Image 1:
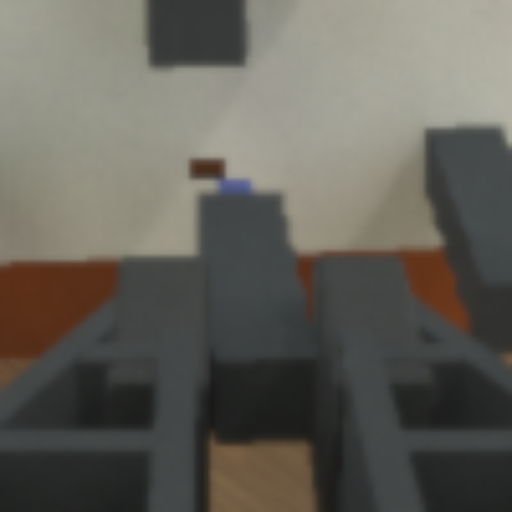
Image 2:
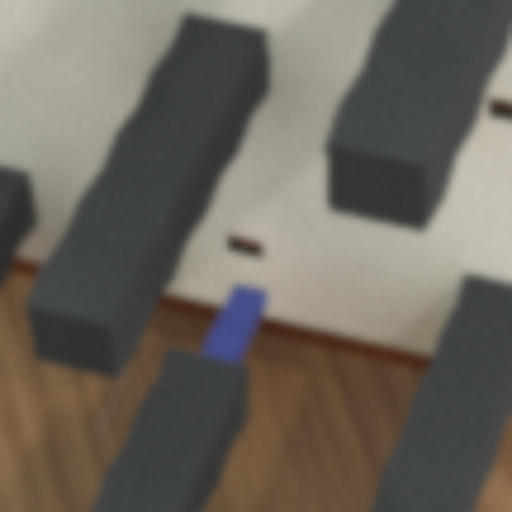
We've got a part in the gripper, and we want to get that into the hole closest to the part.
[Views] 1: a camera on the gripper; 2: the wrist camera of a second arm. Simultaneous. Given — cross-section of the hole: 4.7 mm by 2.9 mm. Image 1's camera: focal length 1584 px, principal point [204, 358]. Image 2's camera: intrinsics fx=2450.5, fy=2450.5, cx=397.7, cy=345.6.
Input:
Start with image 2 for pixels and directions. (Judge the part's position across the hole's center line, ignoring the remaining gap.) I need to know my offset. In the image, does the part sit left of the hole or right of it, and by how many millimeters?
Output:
Right of it, 3 mm
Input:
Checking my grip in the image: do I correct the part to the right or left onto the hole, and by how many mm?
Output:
Left, 3 mm
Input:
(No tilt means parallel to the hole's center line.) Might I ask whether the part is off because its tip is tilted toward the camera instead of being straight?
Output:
No
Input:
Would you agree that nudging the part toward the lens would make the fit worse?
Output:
Yes
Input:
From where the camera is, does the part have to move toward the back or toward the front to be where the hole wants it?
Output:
back
